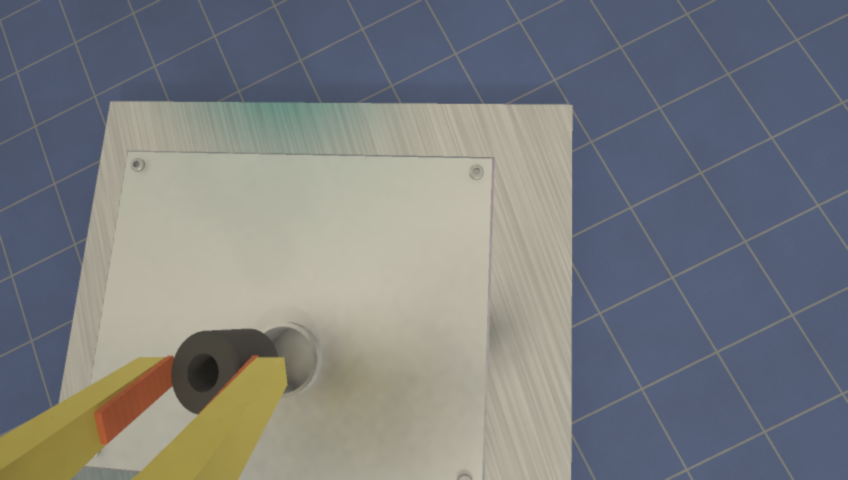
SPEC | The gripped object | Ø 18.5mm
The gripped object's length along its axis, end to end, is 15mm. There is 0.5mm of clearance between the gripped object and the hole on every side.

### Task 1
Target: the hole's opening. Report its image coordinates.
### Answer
[281, 359]
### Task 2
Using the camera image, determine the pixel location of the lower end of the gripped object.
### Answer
[246, 365]
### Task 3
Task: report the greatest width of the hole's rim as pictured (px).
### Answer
68 px
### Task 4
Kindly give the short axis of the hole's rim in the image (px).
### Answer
63 px
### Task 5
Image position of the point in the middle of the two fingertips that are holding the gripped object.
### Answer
[215, 368]
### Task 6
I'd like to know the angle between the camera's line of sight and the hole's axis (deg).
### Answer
22°
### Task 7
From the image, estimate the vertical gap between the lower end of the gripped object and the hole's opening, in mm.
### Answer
22.0 mm
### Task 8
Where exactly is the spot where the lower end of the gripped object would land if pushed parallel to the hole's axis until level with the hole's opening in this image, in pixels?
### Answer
[280, 359]
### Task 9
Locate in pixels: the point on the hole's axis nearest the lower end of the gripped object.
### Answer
[248, 365]
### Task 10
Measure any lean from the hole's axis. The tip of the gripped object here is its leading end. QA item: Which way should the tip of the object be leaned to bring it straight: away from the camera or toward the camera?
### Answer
The tip should be leaned 12° away from the camera.
